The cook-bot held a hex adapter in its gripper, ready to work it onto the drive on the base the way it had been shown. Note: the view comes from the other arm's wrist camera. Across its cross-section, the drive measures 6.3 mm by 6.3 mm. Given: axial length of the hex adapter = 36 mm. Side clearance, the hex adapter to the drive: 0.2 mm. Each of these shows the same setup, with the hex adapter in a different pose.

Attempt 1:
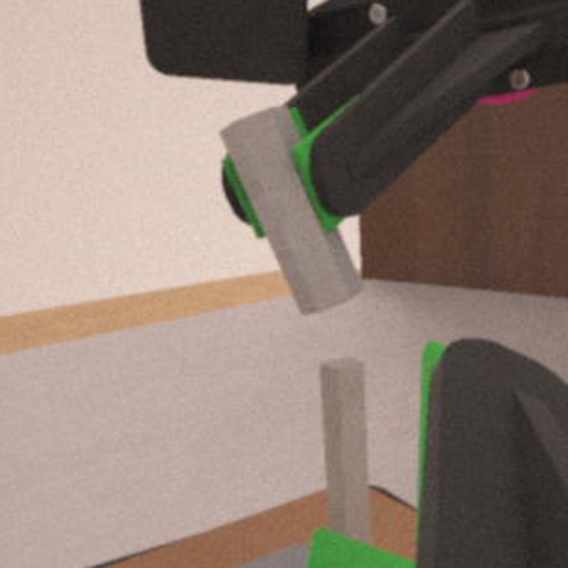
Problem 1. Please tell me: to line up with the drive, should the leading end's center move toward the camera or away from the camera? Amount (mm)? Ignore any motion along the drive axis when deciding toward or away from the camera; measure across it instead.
Toward, 1.4 mm
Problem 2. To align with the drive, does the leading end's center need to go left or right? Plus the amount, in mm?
Right, 1.0 mm
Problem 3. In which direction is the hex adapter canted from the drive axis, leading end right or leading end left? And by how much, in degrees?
Right, 21 deg
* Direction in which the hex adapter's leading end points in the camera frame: [0.37, 0.90, 0.25]

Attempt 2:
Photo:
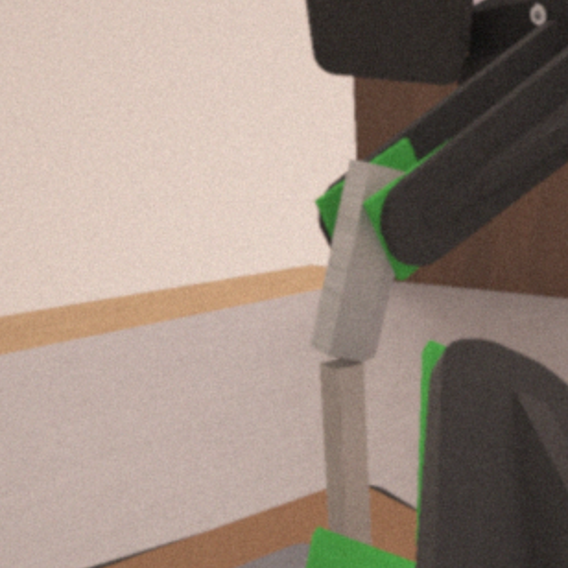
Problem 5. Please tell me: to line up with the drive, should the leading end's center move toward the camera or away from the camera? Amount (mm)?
Toward, 1.6 mm
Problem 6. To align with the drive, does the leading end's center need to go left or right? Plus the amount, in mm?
Left, 0.4 mm
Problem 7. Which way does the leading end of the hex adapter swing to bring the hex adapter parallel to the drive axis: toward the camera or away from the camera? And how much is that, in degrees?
0 deg
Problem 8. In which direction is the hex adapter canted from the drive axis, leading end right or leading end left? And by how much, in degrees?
Left, 15 deg
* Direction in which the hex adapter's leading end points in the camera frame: [-0.24, 0.95, 0.21]

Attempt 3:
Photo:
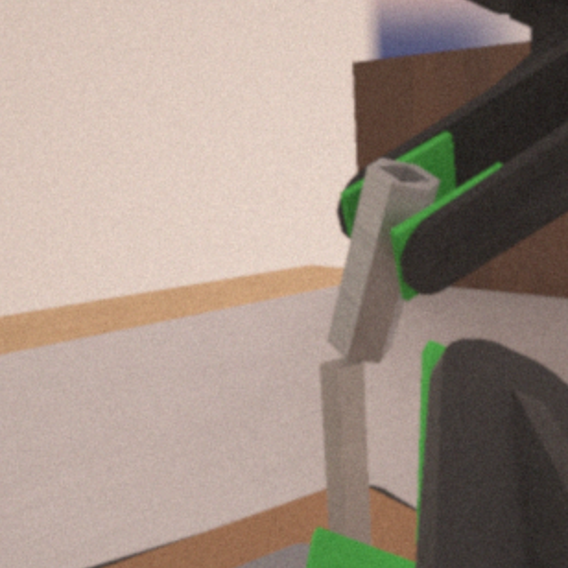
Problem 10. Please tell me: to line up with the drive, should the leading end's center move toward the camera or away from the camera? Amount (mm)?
Toward, 2.4 mm
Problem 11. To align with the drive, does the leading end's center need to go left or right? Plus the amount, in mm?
Left, 3.6 mm
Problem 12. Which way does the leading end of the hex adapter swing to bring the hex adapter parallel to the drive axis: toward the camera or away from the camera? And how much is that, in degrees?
Toward, 20 deg
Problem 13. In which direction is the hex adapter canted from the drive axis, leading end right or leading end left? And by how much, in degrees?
Left, 14 deg
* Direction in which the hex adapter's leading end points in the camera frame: [-0.27, 0.81, 0.52]

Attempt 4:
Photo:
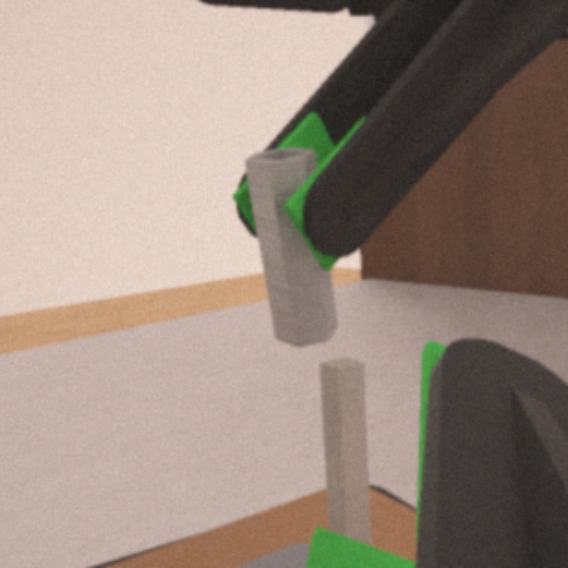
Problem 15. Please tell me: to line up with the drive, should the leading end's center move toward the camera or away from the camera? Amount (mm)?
Toward, 9.7 mm
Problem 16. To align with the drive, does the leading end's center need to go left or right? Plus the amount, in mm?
Right, 6.3 mm
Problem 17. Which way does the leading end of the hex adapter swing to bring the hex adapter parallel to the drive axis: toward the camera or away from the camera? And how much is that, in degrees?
Toward, 12 deg
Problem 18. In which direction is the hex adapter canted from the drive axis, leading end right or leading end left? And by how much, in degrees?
Right, 4 deg
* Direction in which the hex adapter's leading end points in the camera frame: [0.06, 0.88, 0.46]

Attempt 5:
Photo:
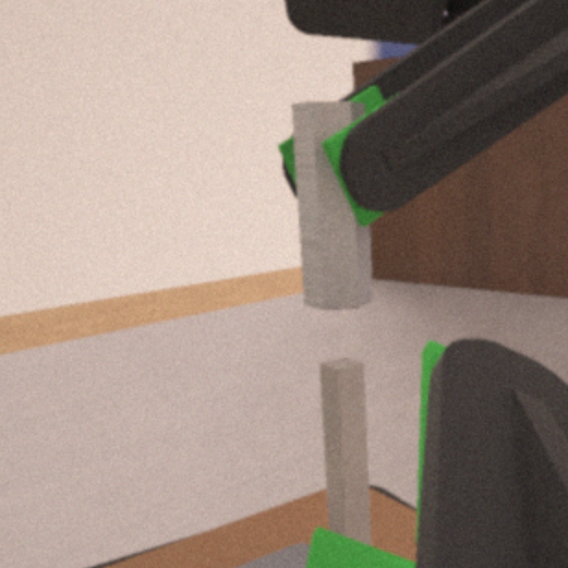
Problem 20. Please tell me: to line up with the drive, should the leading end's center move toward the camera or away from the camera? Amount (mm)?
0.0 mm
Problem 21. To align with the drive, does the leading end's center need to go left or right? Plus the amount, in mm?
0.0 mm
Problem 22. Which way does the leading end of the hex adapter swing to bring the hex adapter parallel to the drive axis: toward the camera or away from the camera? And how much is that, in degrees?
0 deg
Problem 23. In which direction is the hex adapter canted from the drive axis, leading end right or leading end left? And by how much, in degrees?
0 deg
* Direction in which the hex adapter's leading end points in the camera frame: [0.01, 0.97, 0.26]
